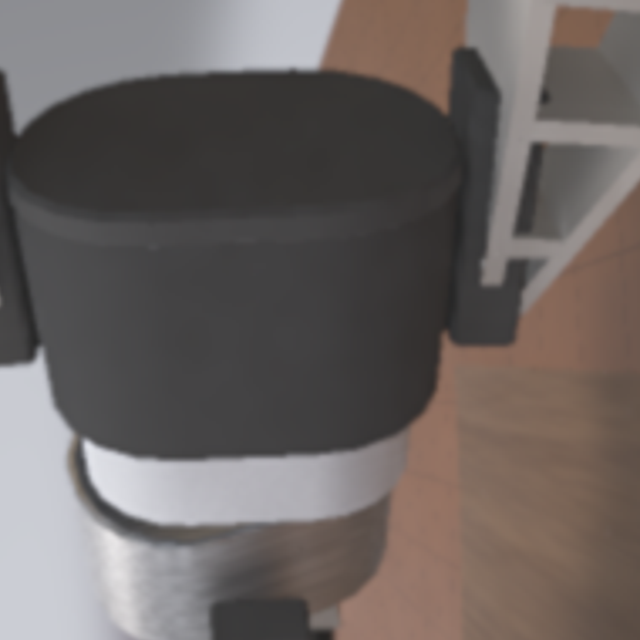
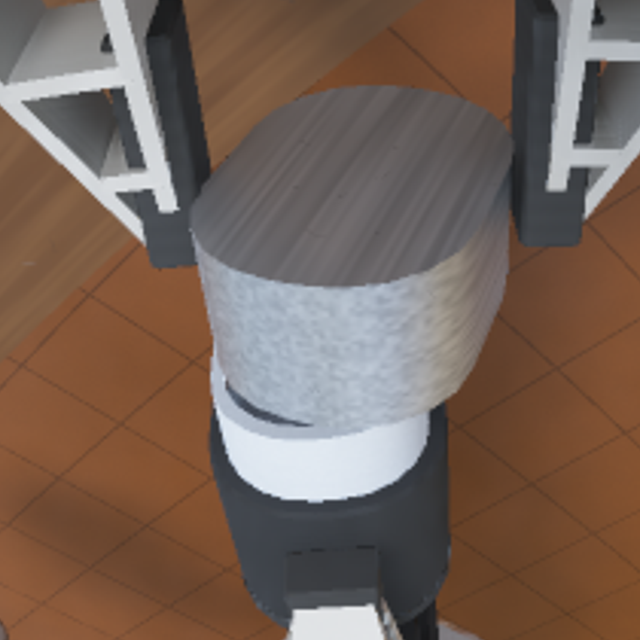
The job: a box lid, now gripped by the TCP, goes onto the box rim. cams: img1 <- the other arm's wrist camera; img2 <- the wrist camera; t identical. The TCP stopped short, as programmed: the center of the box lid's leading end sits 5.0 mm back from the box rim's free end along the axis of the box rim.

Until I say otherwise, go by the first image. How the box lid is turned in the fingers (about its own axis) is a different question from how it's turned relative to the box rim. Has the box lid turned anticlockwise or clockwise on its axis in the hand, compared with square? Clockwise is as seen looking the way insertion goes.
Clockwise
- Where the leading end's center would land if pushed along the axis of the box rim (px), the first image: [229, 406]
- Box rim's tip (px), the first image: [247, 440]
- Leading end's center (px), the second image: [365, 307]
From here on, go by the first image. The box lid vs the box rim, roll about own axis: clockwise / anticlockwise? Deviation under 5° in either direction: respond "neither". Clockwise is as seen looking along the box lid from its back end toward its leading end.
Clockwise
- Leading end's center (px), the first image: [231, 438]
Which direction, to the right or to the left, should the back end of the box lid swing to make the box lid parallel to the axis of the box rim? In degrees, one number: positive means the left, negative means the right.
0
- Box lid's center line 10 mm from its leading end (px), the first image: [234, 497]
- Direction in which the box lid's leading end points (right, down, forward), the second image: [0.06, 0.57, 0.82]
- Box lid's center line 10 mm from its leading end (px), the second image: [361, 237]
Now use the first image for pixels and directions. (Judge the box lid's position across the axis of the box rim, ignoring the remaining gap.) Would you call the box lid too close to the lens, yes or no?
No
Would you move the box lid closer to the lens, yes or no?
Yes
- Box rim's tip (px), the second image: [317, 332]
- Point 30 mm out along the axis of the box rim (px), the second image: [286, 116]
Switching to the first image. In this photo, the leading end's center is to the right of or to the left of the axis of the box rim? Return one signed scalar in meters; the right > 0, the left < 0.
-0.0018
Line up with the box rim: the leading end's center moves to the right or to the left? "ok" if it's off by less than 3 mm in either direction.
ok
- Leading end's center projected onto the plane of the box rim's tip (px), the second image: [369, 339]
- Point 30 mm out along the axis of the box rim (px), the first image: [254, 613]
